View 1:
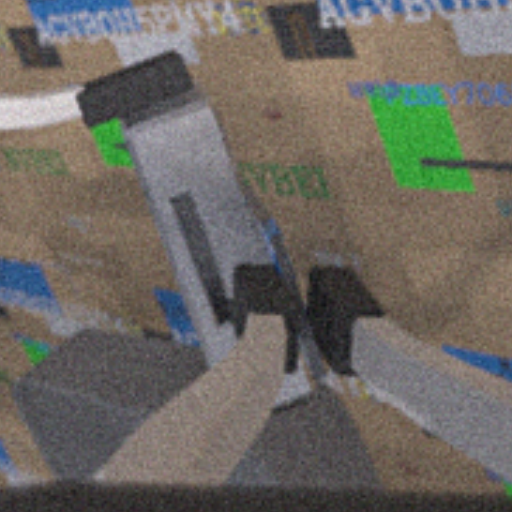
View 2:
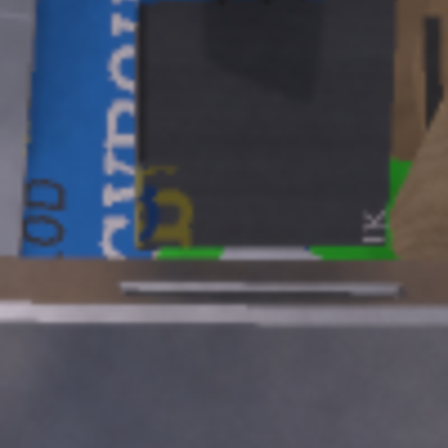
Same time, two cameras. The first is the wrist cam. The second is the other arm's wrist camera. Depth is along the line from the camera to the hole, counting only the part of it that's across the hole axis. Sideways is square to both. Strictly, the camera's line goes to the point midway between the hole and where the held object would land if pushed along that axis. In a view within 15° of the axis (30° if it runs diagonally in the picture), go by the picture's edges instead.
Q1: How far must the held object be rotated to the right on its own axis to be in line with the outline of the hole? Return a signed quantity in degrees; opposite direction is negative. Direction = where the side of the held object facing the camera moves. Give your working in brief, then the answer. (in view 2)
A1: Across its leading end, its midline runs from [134, 247] to [384, 243]
Matched to the hole, that would run from [134, 248] to [383, 243]
So it's rolled about 1° to the left
Answer: 1
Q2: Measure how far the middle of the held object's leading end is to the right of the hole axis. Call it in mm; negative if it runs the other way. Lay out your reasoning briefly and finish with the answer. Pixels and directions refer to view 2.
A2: Leading end at [259, 245], hole at [263, 290]
Gap along the axis ≈ 1.1 mm
Pushed straight in, it lands at [258, 256]
Its miss has a component of 6.9 px to the left
Scale that way ≈ 10.82 px/mm
Offset = 6.9 / 10.82 = 0.6 mm
Answer: -0.6
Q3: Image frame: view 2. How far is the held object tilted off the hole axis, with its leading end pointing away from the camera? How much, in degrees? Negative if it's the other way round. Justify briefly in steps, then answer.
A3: If it were straight, the held object would be seen about 74° from end-on
It's seen about 73° from end-on
Its rear end leans 74 - 73 = 1° nearer to the camera, so its leading end points further from the camera
Answer: 1
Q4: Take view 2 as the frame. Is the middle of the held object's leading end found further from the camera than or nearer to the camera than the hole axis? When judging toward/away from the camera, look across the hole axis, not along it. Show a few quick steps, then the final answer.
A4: View 2: leading end at [259, 245], hole at [263, 290]
View 1: leading end at [265, 249], hole at [204, 261]
Let g be the gap along the axis, d the offset away from view 2's camera, and s the offset to the right in view 2
s ≈ -0.6 mm
In view 2 it looks 4.3 mm out along the axis: 0.96 g + 0.29 d = 4.3
In view 1 it looks 10.7 mm across the axis (right is positive): 0.98 d - 0.22 s = 10.7
Solving: g = 1.2 mm, d = 10.8 mm
Answer: Further
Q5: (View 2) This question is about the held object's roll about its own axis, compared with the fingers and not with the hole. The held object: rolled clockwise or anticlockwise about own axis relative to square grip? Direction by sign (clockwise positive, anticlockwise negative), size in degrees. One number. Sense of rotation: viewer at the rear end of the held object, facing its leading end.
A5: -21
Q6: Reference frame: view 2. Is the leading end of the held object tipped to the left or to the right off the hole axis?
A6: Right
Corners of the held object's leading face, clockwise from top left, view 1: [239, 188], [250, 184], [291, 309], [280, 313]
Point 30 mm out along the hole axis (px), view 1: [228, 320]
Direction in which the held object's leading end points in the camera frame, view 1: [0.00, -0.18, 0.98]
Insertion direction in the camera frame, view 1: [-0.02, -0.21, 0.98]
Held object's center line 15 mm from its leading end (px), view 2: [263, 93]
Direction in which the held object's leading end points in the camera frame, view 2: [0.02, 0.97, 0.26]
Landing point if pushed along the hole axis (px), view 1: [264, 247]
